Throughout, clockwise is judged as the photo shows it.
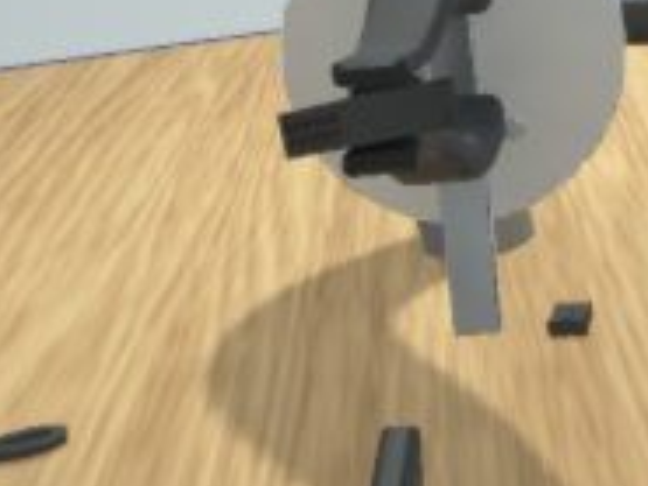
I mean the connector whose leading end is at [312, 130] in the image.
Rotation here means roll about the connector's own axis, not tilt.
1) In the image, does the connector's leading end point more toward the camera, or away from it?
toward
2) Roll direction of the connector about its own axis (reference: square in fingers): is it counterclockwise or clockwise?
counterclockwise
